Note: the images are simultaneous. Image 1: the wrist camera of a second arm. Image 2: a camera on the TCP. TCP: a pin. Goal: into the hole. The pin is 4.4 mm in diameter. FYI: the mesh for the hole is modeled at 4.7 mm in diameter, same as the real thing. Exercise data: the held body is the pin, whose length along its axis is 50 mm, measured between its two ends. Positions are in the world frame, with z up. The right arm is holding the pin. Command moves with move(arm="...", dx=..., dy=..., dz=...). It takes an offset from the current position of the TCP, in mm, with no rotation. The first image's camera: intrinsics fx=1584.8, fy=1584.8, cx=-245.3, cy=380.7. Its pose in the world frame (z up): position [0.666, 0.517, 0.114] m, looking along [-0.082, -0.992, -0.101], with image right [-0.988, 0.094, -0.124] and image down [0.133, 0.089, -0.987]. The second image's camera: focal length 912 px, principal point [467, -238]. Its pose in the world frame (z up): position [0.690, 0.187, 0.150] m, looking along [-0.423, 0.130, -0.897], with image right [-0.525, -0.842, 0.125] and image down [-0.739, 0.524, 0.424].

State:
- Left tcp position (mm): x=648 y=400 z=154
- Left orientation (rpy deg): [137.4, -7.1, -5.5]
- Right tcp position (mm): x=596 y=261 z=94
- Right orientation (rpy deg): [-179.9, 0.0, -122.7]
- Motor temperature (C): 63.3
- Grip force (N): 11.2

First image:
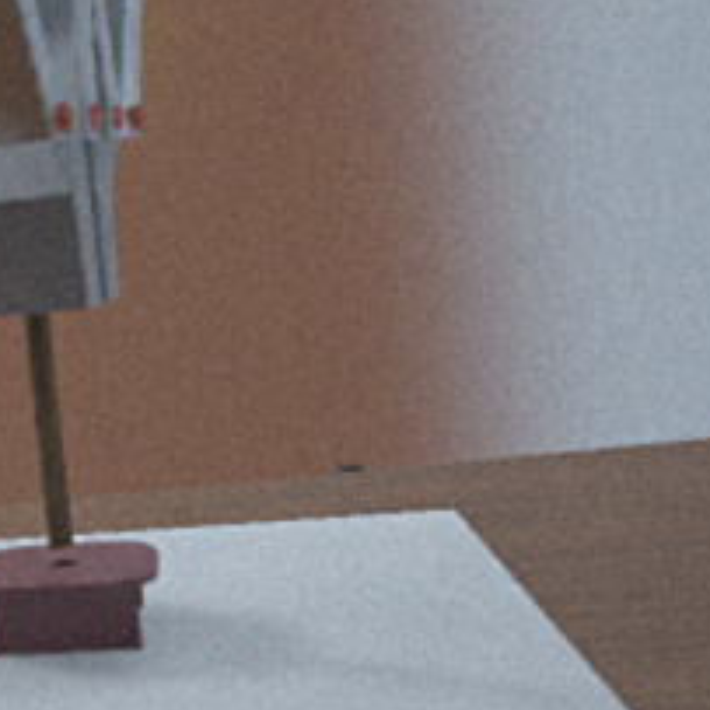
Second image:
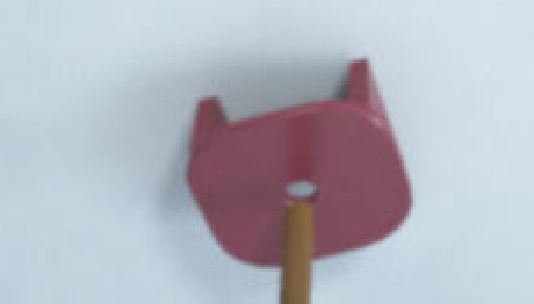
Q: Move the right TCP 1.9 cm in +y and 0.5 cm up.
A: move(arm="right", dx=0, dy=19, dz=5)
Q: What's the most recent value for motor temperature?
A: 63.3 C
